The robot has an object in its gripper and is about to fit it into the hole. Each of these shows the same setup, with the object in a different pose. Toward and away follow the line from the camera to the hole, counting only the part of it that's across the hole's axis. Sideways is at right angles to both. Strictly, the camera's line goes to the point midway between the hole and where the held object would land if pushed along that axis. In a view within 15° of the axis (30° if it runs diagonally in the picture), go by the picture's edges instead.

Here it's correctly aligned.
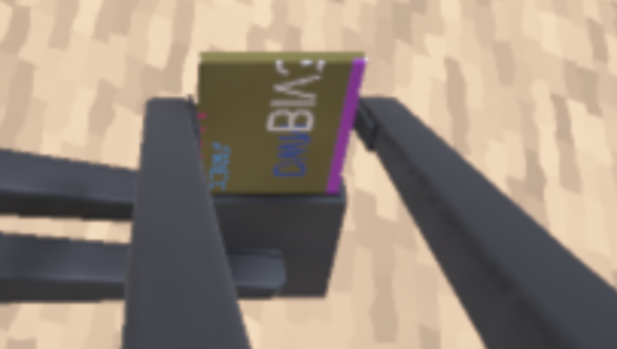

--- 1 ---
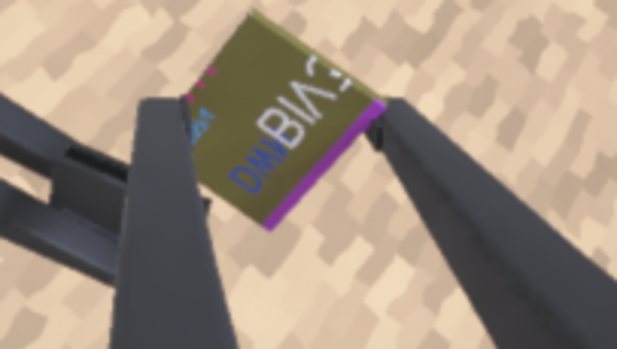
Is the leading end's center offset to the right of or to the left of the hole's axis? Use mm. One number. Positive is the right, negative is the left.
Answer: 12.6

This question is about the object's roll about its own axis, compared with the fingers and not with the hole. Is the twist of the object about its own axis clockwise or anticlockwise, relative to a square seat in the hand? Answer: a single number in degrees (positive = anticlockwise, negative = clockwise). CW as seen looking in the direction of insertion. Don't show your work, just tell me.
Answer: -23

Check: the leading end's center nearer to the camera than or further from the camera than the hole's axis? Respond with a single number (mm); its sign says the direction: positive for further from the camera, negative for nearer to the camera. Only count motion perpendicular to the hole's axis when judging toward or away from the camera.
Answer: -2.5
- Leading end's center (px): (209, 186)
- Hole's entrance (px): (132, 178)
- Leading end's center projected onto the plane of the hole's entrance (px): (203, 208)

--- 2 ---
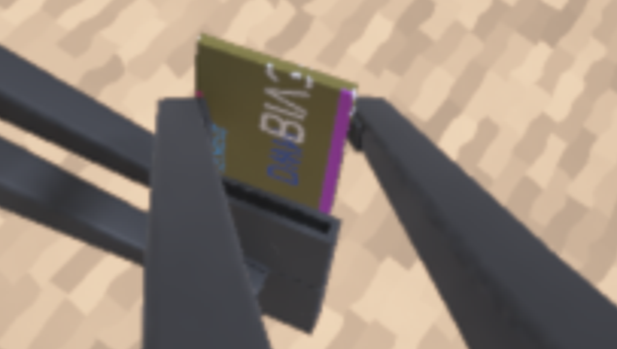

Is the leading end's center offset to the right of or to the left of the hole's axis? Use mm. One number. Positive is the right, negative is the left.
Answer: 0.0

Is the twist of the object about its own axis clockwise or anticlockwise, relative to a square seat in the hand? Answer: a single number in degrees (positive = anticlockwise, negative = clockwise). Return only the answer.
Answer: -25

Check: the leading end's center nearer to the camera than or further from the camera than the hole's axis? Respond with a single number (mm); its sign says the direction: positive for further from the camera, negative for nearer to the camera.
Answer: 0.0
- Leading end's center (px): (261, 184)
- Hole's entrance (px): (259, 200)
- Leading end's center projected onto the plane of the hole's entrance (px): (259, 200)

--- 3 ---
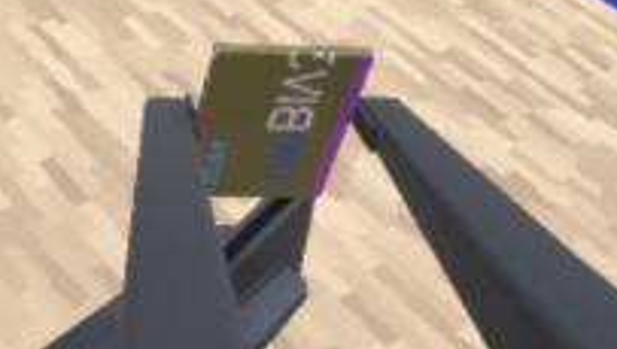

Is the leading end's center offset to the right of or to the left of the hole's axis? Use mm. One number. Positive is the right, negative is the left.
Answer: -2.7

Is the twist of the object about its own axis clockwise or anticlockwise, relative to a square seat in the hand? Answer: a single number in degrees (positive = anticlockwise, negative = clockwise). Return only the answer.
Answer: 6

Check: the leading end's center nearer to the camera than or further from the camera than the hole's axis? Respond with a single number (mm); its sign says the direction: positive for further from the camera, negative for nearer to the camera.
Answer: -4.2
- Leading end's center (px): (248, 192)
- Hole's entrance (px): (260, 221)
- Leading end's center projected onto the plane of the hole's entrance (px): (242, 238)

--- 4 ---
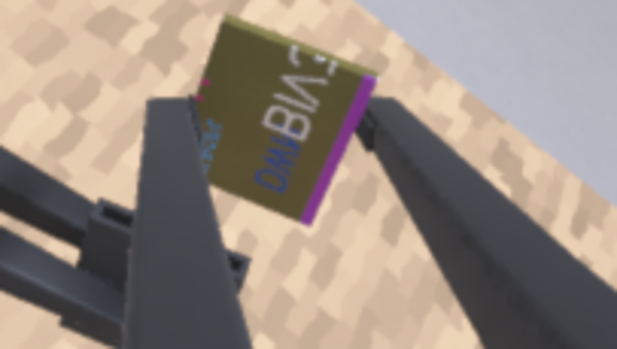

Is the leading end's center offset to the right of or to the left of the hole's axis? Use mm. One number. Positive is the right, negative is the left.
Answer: 8.1

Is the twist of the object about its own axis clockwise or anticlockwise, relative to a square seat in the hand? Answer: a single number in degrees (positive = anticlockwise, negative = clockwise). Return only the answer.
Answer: -21

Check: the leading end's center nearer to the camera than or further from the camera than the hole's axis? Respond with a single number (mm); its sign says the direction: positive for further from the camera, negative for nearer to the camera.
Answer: 4.4
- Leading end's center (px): (241, 194)
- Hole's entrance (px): (170, 237)
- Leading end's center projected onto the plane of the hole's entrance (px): (223, 238)

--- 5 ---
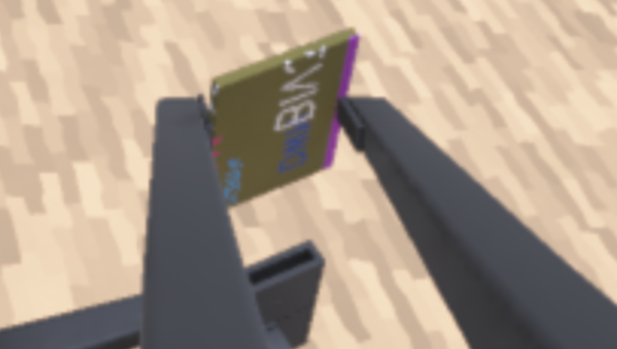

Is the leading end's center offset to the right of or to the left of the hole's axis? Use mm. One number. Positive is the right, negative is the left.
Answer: -0.1

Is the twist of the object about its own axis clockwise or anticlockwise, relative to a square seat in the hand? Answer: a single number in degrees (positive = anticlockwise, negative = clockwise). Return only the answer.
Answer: 25

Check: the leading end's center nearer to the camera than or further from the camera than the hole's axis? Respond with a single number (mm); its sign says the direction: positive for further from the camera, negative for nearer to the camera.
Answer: 0.2
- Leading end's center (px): (266, 188)
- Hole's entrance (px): (253, 277)
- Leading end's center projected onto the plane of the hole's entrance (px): (253, 277)

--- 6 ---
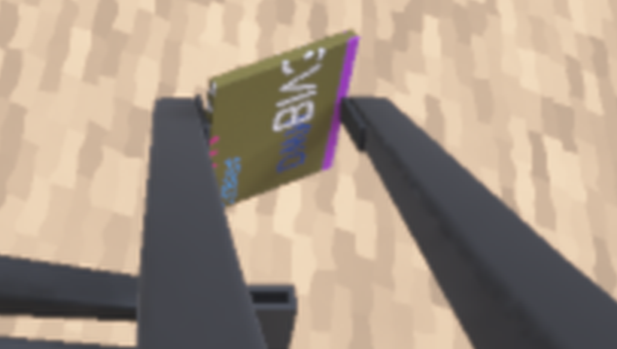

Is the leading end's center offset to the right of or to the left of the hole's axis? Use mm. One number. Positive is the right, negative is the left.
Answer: 5.0

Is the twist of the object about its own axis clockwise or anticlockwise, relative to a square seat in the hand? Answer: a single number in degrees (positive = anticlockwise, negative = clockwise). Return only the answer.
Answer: 24

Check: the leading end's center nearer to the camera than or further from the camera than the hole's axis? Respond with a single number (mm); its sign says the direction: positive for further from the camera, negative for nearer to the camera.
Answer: 3.4
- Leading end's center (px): (265, 187)
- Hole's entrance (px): (220, 296)
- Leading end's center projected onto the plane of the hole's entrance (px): (250, 285)
